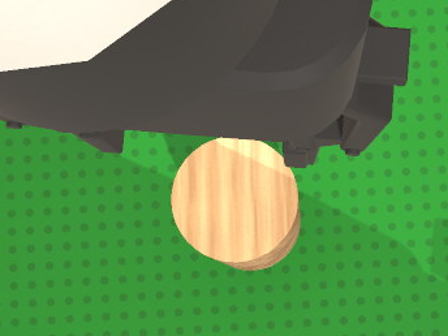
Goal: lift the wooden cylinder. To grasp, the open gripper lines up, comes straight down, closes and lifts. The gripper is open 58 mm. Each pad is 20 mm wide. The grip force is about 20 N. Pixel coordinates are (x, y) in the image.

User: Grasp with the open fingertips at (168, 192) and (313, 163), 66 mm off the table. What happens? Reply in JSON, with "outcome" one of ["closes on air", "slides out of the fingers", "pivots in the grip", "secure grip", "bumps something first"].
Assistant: {"outcome": "secure grip"}
